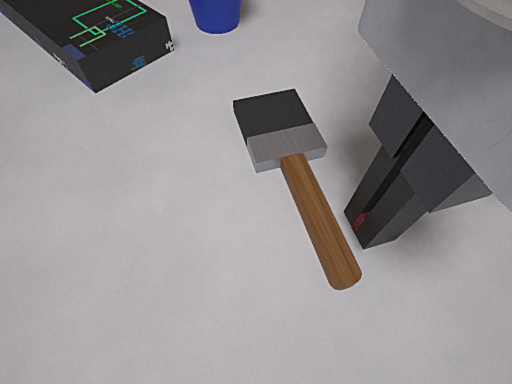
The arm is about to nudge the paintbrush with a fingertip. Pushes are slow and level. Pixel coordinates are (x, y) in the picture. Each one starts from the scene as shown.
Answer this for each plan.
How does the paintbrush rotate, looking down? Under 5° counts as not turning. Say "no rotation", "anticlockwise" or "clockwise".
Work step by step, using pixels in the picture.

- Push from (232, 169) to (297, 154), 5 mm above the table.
Center of mass: (289, 154)
The line of the push goes through the center of mass.
That leaves almost no lever to turn it.
Answer: no rotation

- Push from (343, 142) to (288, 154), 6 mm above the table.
Center of mass: (289, 154)
The line of the push goes through the center of mass.
That leaves almost no lever to turn it.
Answer: no rotation

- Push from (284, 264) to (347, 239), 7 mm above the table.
Center of mass: (289, 154)
Looking along the push, its line passes 78 mm right of the center of mass.
Pushing on the right turns it counterclockwise.
Answer: anticlockwise
